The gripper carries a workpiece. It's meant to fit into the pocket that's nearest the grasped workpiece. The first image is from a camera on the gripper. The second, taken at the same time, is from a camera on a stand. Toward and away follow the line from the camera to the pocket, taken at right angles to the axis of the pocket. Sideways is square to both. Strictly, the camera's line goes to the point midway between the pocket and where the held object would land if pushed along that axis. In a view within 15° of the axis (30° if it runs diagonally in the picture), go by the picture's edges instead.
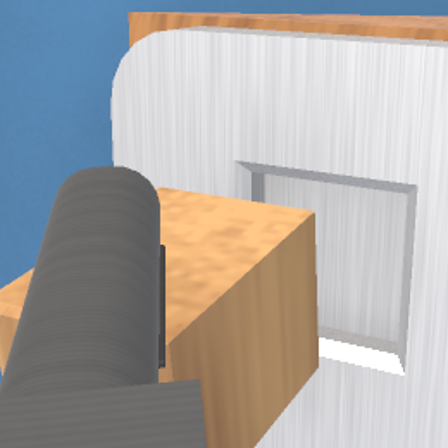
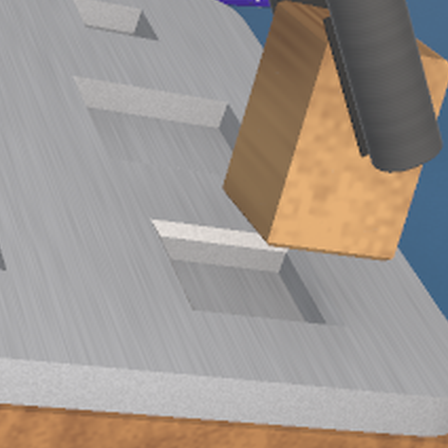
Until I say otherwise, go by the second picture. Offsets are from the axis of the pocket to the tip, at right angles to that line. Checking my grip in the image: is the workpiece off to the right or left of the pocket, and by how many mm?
Right, 6.6 mm
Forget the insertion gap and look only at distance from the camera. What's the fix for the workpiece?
Move it toward the camera.
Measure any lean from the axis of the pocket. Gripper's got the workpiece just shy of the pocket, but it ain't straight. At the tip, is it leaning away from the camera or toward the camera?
Toward
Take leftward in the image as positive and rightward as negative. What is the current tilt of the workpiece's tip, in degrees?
-4°
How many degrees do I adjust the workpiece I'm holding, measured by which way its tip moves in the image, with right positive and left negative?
-4°
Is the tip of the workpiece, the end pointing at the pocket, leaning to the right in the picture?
Yes
